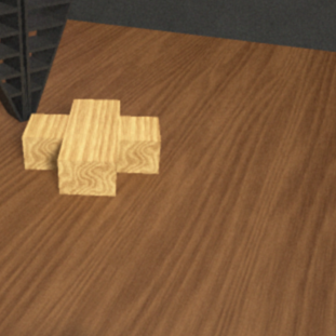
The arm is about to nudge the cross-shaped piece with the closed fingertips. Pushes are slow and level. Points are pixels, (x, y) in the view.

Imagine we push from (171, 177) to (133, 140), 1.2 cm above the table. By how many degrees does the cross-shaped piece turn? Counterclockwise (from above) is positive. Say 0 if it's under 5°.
27
